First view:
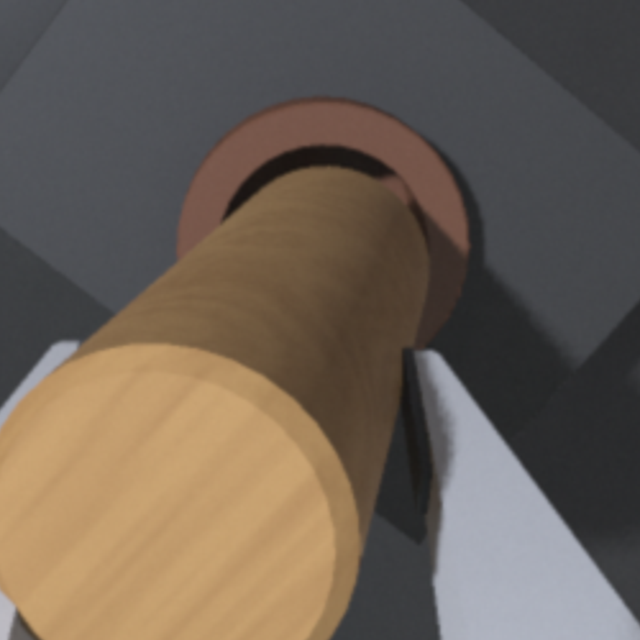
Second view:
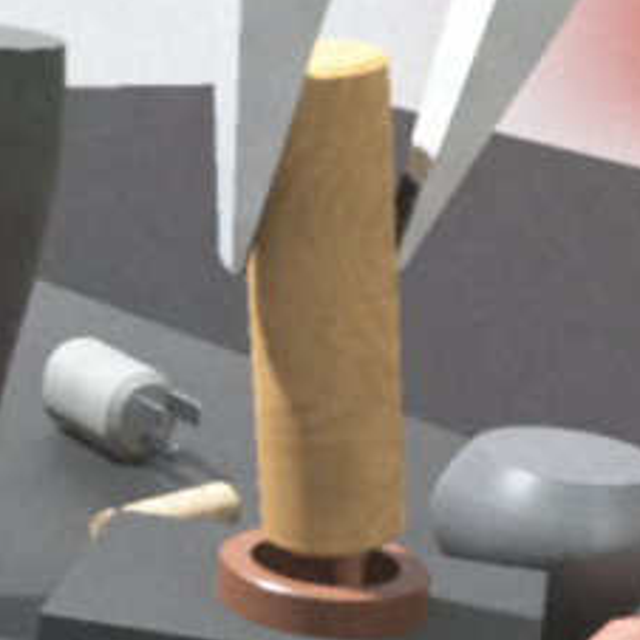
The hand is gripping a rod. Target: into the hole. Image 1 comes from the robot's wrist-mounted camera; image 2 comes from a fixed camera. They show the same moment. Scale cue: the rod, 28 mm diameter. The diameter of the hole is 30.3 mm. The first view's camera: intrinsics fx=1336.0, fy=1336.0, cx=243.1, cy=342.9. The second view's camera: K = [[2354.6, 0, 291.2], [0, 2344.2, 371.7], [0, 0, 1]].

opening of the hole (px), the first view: (323, 250)
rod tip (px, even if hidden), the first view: (327, 266)
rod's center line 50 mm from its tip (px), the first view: (267, 365)
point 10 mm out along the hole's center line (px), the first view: (326, 265)
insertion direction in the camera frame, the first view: [0.01, -0.27, 0.96]
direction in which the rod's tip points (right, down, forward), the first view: [0.18, -0.26, 0.95]
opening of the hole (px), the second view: (325, 560)
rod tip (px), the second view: (333, 532)
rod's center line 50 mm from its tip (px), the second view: (322, 289)
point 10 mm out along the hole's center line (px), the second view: (331, 513)
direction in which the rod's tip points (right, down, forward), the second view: [0.05, 0.94, 0.33]
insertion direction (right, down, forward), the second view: [-0.11, 0.96, 0.25]
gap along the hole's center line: 6 mm
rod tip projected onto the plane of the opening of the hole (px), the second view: (329, 562)
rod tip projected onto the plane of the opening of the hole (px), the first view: (325, 257)
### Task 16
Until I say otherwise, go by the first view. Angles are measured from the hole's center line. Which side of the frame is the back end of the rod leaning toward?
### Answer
Left
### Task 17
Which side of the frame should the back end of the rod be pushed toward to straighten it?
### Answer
Right
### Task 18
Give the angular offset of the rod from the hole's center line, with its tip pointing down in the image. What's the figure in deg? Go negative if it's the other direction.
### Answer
1
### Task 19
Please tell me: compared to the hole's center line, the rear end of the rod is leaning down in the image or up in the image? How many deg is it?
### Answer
up, 1°
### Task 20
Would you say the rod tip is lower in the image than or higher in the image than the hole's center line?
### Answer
lower
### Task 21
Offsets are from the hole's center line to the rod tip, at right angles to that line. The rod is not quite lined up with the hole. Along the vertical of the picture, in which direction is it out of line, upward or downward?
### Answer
Downward
